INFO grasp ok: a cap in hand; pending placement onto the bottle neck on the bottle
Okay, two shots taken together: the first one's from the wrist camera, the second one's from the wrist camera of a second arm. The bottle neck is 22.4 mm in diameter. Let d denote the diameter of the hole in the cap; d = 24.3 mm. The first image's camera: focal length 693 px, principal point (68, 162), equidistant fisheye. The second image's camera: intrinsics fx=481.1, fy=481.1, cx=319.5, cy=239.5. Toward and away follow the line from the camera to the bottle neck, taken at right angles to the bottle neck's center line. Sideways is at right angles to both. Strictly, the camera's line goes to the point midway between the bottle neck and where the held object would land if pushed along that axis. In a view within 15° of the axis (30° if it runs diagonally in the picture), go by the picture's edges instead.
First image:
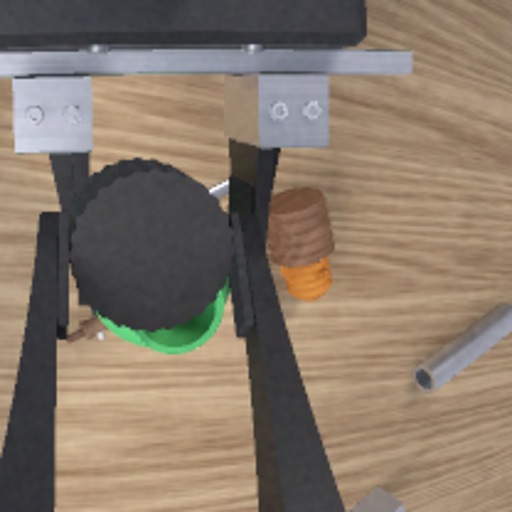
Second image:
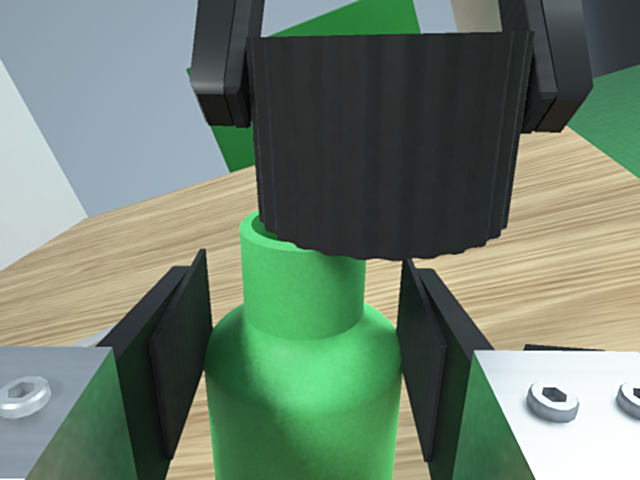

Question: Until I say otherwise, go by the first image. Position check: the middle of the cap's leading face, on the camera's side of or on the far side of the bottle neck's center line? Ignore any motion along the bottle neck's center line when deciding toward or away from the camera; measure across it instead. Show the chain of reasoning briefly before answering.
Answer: The first image: leading end at (137, 229), bottle neck at (177, 310)
The second image: leading end at (379, 209), bottle neck at (304, 222)
Let g be the gap along the axis, d the offset away from the first image's camera, and s the offset to the right in the first image
s ≈ 0.7 mm
In the first image it looks -18.5 mm out along the axis: 0.35 g + 0.94 d - 0.01 s = -18.5
In the second image it looks 1.6 mm out along the axis: 0.93 g + 0.33 d - 0.15 s = 1.6
Solving: g = 10.2 mm, d = -23.5 mm
=> camera's side
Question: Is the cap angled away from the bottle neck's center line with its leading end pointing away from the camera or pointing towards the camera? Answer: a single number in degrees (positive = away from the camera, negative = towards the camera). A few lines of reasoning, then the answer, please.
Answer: Leading end at (137, 229)
20 mm back along its center line: (153, 252)
If it were straight, that would be at (150, 252)
The difference has a component of 2.1 px away from the camera
At about 5.36 px/mm, that's 2.1 / 5.36 = 0.4 mm
Its rear end leans asin(0.4 / 20) = 1° that way, so its leading end points towards the camera
=> -1
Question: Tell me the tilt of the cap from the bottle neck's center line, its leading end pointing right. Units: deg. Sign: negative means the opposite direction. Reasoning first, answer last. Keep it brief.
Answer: Leading end at (137, 229)
20 mm back along its center line: (153, 252)
If it were straight, that would be at (150, 252)
The difference has a component of 2.8 px right
At about 5.59 px/mm, that's 2.8 / 5.59 = 0.5 mm
Its rear end leans asin(0.5 / 20) = 1° that way, so its leading end points left
=> -1
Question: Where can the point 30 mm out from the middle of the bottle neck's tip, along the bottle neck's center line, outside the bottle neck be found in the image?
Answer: (202, 359)
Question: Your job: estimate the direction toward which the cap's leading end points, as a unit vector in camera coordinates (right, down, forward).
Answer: [-0.05, -0.11, 0.99]
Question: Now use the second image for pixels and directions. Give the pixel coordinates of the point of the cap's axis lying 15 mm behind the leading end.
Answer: (383, 84)
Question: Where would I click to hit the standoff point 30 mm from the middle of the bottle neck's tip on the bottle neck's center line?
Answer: (303, 35)
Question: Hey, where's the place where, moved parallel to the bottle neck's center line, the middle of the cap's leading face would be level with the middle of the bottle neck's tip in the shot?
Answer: (375, 280)
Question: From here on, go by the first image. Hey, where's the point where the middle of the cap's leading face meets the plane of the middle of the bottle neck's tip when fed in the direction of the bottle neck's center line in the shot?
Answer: (132, 220)
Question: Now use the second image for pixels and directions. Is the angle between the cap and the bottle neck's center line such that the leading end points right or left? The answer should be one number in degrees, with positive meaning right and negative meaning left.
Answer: +2
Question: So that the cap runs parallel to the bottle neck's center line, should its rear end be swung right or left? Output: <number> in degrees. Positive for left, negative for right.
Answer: -2
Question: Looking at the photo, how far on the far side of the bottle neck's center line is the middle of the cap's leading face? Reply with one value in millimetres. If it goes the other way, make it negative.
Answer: -20.9
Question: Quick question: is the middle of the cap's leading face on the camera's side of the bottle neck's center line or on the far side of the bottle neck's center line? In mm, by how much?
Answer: 20.9 mm to the camera's side
